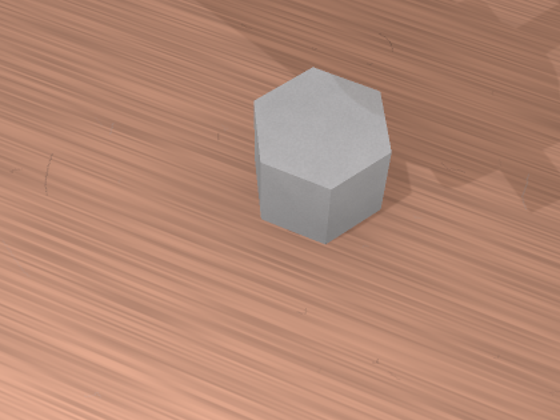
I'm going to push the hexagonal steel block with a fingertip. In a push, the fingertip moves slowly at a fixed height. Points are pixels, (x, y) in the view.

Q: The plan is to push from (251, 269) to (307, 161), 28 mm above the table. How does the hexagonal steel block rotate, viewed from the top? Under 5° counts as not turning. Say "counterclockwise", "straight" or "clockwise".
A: straight
